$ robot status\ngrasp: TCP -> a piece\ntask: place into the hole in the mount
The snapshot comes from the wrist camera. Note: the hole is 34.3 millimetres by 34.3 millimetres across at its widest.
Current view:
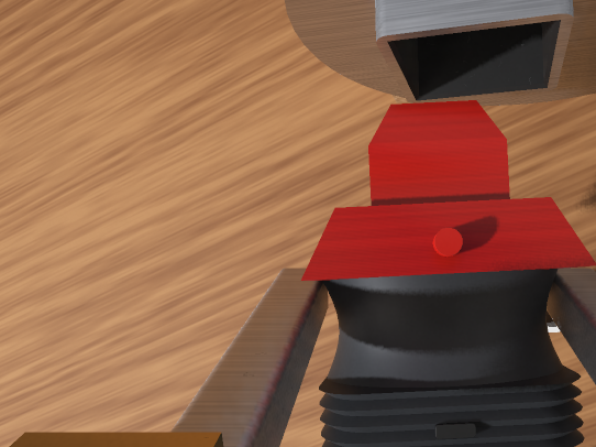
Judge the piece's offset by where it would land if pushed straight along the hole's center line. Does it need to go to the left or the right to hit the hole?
right

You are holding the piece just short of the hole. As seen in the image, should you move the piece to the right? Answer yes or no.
Yes

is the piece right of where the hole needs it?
no

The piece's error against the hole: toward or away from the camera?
Away
